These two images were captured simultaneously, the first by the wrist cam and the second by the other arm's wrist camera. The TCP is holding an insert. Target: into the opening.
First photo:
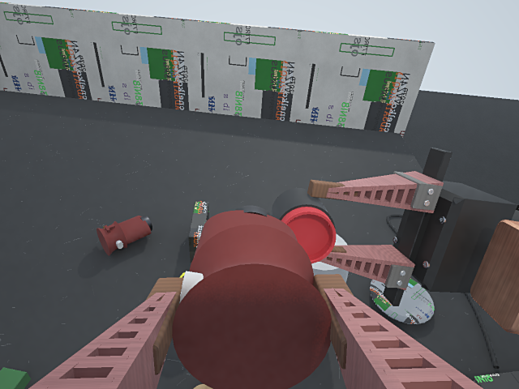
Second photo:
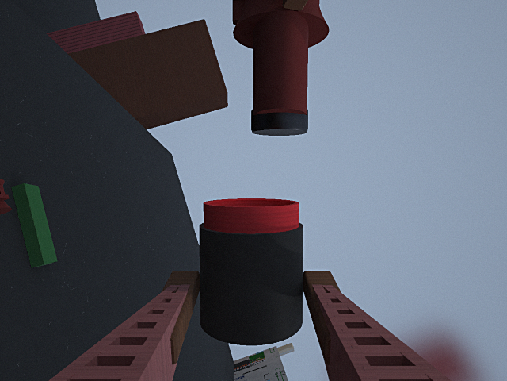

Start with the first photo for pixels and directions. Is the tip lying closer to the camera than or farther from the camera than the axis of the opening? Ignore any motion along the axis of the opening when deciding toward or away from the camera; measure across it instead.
Closer
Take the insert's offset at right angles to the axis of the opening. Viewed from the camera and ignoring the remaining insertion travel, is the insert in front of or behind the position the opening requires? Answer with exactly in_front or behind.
in_front
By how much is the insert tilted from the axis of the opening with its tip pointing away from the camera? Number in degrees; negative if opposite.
0
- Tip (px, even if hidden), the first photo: [249, 230]
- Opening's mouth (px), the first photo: [307, 238]
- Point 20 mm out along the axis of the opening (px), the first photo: [313, 255]
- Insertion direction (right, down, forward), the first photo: [-0.03, -0.30, 0.95]
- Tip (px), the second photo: [279, 132]
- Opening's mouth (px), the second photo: [251, 202]
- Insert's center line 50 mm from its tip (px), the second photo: [280, 23]
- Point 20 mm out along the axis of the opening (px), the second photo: [251, 146]
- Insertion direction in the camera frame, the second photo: [0.00, 1.00, 0.05]
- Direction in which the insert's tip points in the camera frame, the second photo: [-0.01, 1.00, 0.06]
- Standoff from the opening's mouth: 29 mm
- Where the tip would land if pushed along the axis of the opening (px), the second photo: [279, 195]
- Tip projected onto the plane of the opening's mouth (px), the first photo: [249, 209]
